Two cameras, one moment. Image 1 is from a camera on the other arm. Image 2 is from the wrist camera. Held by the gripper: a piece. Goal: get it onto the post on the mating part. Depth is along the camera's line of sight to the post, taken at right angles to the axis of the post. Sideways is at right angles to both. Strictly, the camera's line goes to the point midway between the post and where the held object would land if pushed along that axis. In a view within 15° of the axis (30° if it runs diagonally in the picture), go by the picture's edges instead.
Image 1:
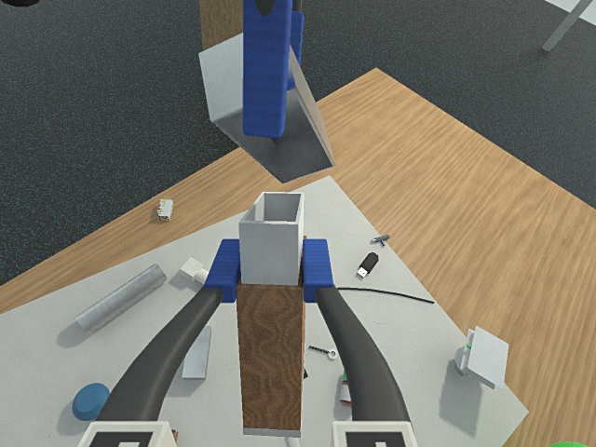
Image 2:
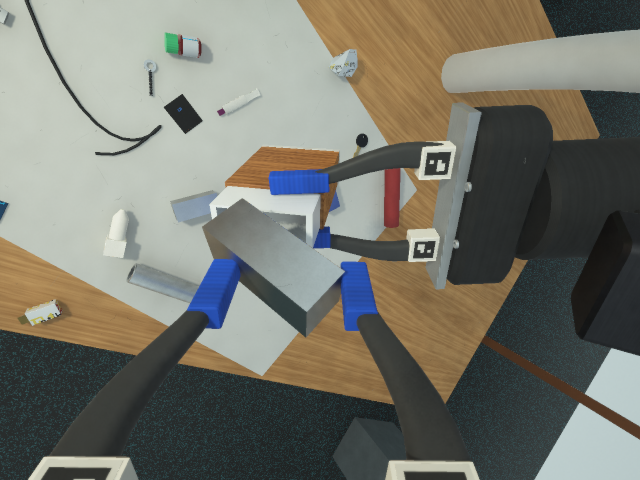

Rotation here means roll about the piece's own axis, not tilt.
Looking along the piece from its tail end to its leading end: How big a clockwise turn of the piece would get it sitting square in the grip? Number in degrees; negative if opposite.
-2
